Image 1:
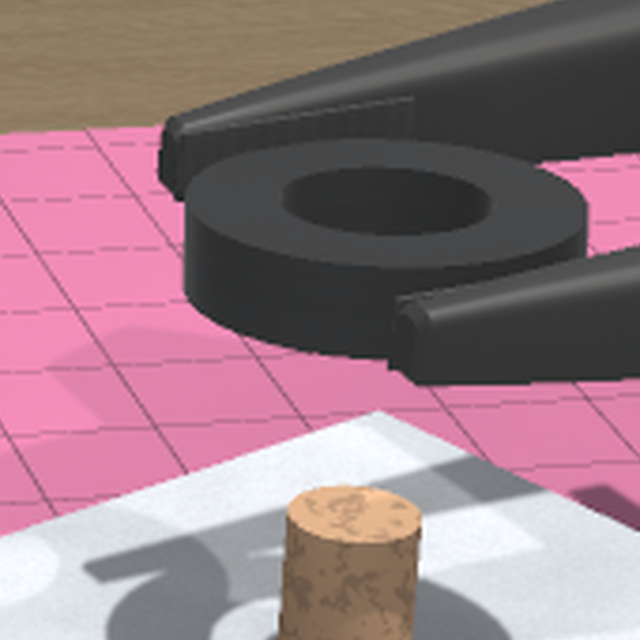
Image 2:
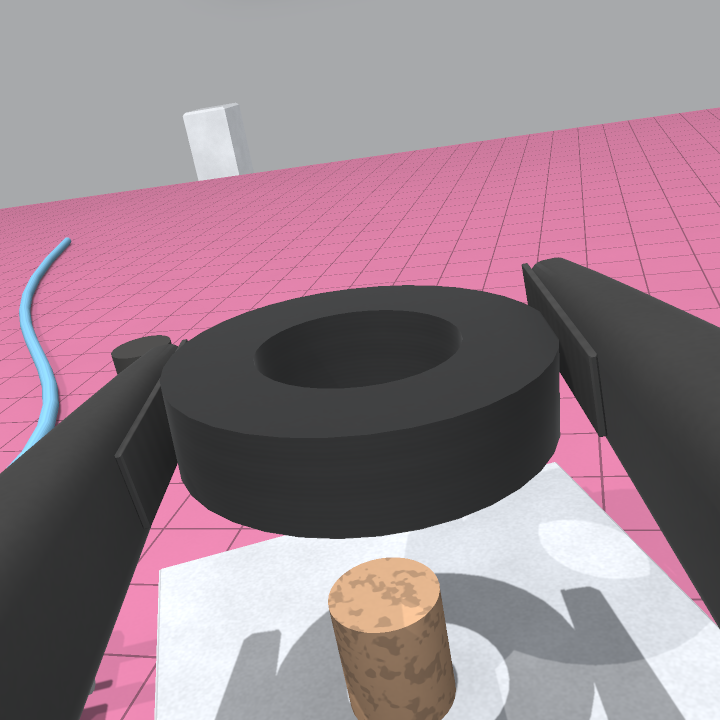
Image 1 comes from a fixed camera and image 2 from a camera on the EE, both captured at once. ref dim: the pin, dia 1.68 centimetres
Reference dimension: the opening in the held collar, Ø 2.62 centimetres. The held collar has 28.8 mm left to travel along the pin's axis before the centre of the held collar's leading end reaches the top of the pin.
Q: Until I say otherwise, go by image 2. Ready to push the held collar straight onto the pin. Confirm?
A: No. Swing the held collar's top 3 degrees to the left, pivoting on its bottom. Then slide it straight on.

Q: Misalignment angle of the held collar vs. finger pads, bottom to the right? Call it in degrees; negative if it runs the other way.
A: -7
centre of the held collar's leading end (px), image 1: (382, 292)
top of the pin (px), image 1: (354, 513)
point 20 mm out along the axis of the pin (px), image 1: (366, 367)
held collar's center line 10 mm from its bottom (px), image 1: (385, 215)
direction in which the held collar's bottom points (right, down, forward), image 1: [0.00, 0.94, 0.34]
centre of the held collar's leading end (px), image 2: (367, 429)
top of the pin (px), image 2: (383, 592)
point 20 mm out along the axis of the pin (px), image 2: (361, 477)
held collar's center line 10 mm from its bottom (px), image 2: (358, 358)
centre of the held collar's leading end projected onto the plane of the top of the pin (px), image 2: (399, 603)
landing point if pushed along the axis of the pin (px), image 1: (364, 502)

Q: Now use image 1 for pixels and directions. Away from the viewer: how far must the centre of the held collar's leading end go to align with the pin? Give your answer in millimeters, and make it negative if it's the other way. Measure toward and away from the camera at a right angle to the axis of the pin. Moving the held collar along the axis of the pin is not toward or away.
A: -3.6

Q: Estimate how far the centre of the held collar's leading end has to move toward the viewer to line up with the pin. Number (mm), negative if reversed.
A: 3.6

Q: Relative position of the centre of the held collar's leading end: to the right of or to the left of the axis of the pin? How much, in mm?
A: 1.1 mm right

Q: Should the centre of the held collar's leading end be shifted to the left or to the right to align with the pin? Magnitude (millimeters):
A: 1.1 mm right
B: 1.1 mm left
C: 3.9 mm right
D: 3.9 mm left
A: B
